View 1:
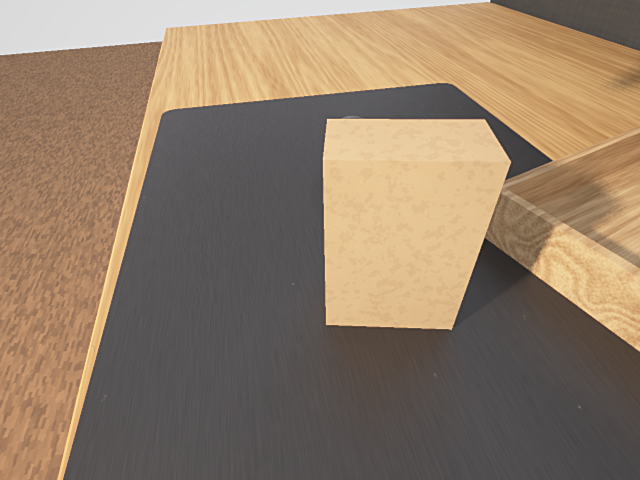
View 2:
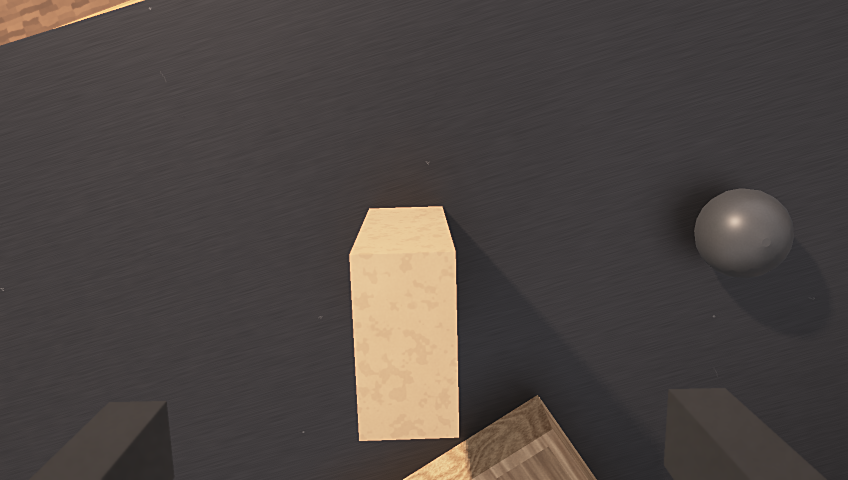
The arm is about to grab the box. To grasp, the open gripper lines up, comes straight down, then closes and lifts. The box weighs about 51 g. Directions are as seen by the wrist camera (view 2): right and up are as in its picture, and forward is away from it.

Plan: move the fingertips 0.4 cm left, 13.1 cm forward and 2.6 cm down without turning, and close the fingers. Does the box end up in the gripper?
Yes.
